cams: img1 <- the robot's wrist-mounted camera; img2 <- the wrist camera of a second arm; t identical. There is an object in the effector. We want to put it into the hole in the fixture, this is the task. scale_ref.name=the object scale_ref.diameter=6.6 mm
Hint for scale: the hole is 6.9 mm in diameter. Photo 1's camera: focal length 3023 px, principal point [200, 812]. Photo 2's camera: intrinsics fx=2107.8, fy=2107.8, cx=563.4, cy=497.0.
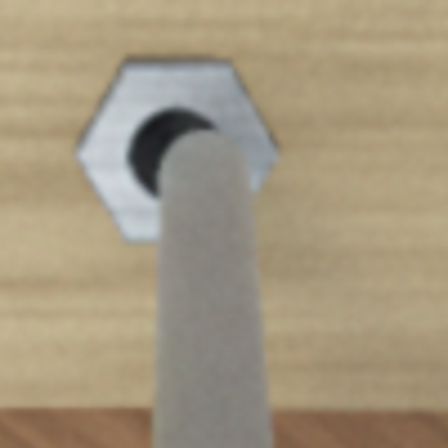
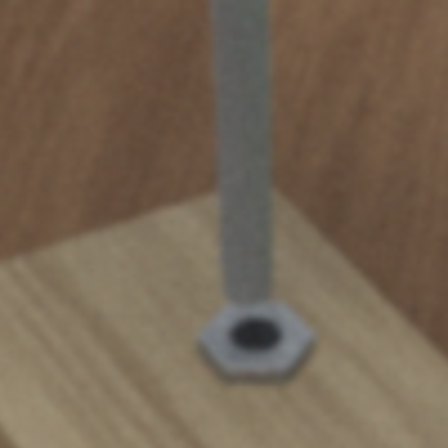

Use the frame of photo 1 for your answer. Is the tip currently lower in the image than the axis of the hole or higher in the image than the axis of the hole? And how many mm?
0.0 mm

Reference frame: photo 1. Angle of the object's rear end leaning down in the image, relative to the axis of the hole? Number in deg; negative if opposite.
0
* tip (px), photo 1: [205, 175]
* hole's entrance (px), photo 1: [176, 157]
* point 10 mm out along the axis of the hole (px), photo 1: [176, 190]
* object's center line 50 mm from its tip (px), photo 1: [211, 386]
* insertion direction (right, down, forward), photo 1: [-0.01, -0.43, 0.90]
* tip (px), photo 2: [247, 290]
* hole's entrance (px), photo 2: [256, 333]
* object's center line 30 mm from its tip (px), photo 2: [242, 88]
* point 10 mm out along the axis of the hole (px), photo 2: [255, 271]
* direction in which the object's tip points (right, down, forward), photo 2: [-0.08, 0.72, 0.69]
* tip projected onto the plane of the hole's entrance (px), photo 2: [248, 324]
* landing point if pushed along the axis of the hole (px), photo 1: [204, 157]
